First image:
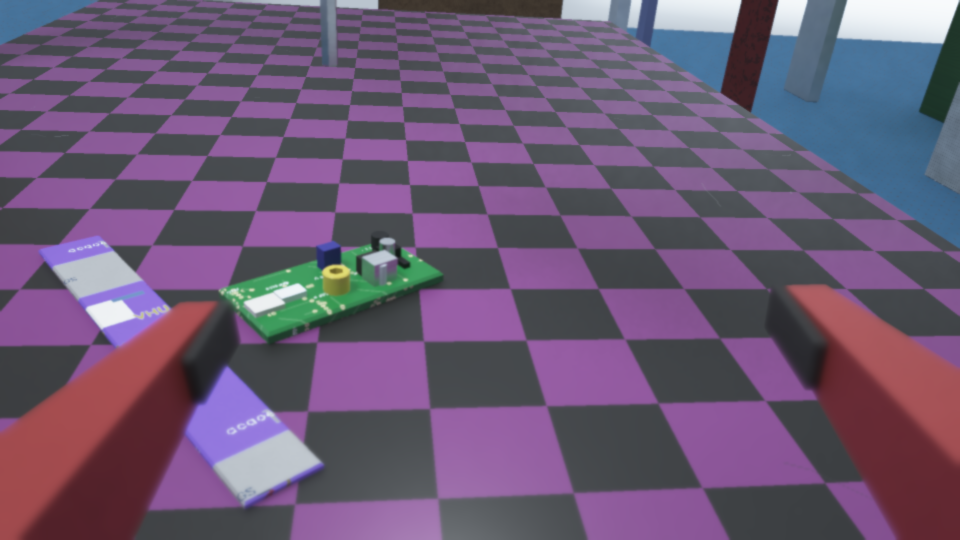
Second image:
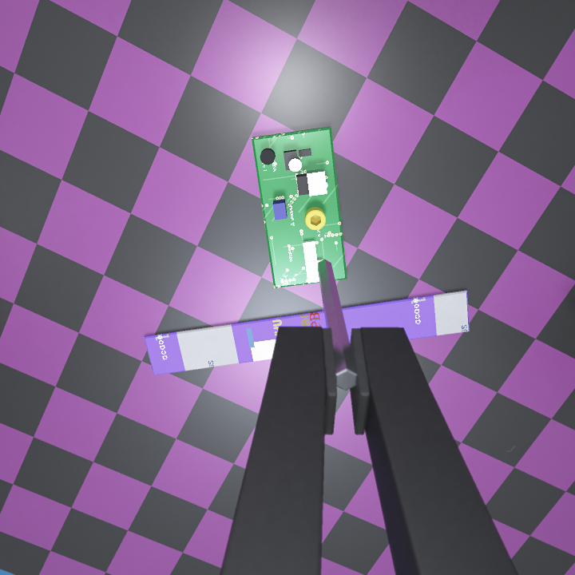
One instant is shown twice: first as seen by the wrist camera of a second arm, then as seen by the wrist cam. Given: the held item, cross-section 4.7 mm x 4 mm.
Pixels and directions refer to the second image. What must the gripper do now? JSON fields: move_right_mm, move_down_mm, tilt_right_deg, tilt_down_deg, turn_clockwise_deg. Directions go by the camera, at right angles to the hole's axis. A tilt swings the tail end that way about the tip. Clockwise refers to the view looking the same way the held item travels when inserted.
{"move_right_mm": 0.0, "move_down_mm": 0.0, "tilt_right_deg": 0, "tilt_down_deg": 0, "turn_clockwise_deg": -8}
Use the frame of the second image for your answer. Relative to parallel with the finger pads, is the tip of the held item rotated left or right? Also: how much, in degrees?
0.4 deg right
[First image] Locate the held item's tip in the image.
(330, 65)
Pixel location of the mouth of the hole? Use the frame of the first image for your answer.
(336, 270)
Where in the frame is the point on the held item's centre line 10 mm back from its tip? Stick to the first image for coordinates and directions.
(329, 27)
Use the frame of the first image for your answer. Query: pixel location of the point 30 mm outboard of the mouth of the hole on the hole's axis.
(333, 182)
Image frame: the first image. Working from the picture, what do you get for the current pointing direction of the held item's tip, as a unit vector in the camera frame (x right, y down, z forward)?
[-0.07, 0.88, 0.47]
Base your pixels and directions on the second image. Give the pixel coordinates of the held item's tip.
(324, 266)
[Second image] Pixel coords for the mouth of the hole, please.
(315, 220)
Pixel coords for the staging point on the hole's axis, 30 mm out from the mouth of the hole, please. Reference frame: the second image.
(319, 238)
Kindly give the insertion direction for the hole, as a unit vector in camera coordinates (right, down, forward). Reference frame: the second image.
[0.00, -0.33, 0.95]
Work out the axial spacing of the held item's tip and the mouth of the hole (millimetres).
64.2
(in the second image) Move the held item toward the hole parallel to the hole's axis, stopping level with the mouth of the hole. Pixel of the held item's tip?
(315, 220)
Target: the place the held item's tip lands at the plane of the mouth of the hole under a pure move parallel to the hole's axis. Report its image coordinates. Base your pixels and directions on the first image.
(336, 270)
